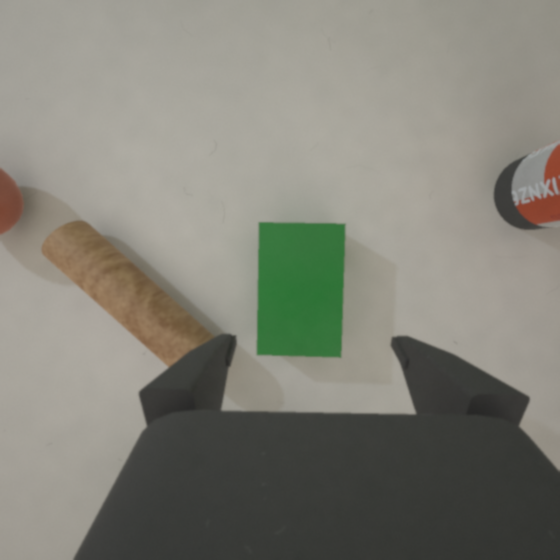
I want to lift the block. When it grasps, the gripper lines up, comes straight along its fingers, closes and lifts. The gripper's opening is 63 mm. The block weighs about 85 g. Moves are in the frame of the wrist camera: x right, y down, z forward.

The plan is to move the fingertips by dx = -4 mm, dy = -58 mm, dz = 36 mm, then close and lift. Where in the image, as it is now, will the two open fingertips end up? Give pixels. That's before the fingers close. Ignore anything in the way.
(238, 216) and (356, 216)

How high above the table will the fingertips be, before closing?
30 mm

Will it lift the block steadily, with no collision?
No
